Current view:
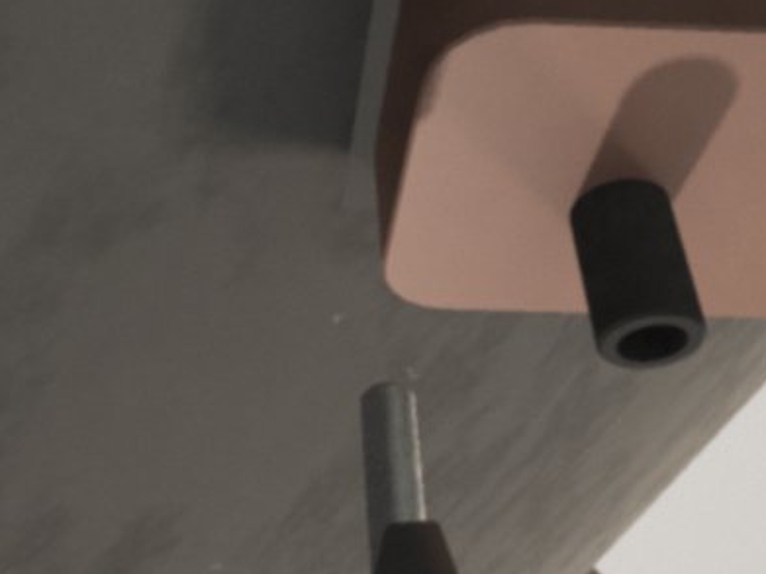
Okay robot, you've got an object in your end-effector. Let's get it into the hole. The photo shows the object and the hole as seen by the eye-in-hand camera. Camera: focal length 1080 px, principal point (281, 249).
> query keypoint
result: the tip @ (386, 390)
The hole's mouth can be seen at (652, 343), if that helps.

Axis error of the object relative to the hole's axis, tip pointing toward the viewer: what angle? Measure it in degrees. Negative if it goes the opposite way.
2
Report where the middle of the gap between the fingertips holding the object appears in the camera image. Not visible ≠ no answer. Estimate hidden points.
(417, 550)
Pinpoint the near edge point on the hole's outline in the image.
(652, 324)
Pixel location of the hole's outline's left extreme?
(615, 348)
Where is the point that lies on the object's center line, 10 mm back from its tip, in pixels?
(393, 493)
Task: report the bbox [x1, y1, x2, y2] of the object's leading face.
[367, 382, 404, 399]
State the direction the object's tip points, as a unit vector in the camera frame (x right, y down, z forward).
[-0.01, -0.82, 0.58]
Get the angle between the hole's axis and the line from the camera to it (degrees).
60 degrees
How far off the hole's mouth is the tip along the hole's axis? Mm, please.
2 mm
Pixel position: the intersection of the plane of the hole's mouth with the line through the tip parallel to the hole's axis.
(384, 369)
